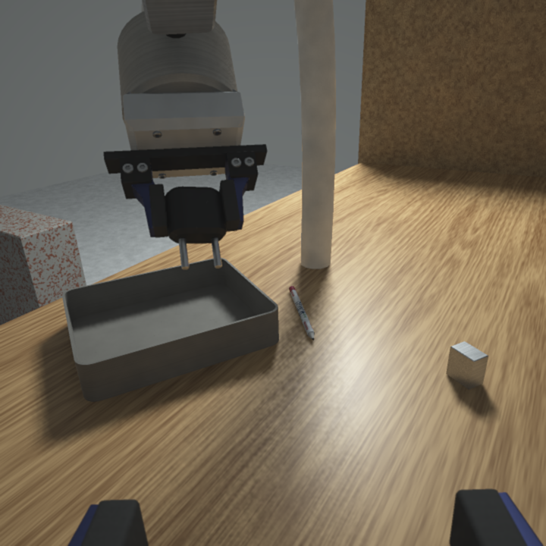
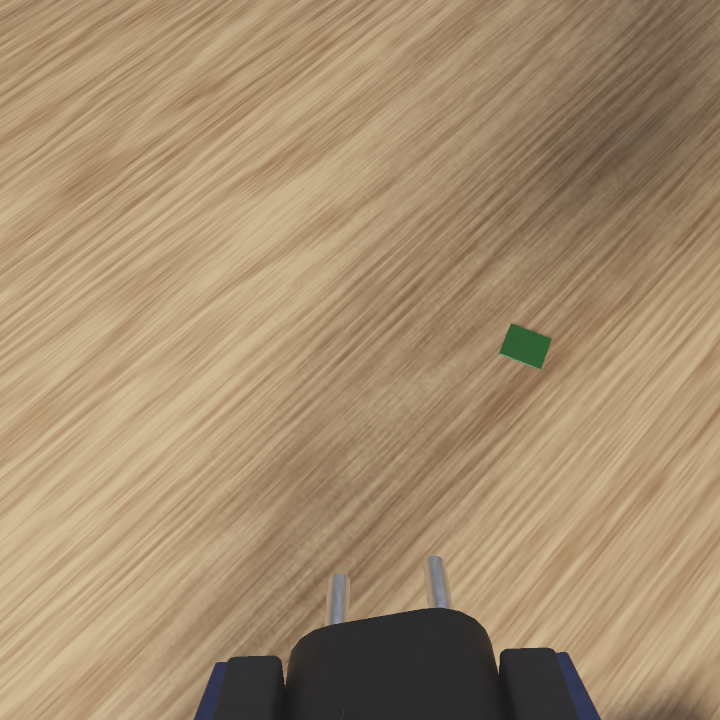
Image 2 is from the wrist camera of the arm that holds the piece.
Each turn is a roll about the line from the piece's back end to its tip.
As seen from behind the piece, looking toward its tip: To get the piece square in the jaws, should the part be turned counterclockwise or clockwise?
clockwise
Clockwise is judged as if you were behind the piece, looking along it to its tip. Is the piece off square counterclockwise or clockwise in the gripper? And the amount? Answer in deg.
counterclockwise, 11°
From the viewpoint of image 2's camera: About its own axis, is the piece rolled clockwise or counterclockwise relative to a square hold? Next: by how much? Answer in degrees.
counterclockwise, 11°
